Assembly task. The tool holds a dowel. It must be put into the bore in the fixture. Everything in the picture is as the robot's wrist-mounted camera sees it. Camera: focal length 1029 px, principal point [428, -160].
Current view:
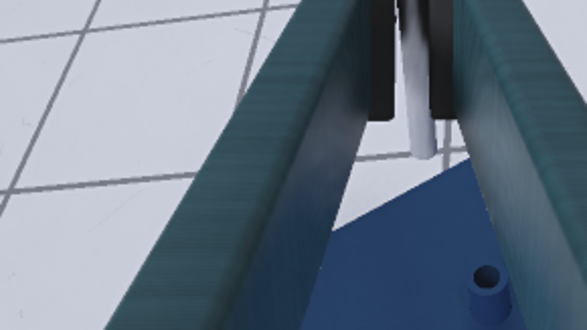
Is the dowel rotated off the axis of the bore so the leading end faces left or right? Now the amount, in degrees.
3 degrees left

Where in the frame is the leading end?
[423, 149]

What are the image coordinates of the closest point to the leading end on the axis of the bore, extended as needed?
[468, 142]

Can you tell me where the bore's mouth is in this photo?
[486, 276]

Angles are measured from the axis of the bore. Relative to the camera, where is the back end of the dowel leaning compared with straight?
Toward the camera

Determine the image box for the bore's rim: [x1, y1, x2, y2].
[473, 265, 500, 288]

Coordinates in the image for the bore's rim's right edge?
[500, 274]

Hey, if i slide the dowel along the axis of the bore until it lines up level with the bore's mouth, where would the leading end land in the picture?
[446, 283]

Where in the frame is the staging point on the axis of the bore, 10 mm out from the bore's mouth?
[481, 238]

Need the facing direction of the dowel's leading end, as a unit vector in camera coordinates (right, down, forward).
[0.05, 0.84, 0.54]

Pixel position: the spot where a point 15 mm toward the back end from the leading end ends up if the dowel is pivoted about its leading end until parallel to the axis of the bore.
[412, 79]

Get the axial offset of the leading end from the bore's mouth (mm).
33.0

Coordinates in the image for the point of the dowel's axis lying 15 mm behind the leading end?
[418, 81]
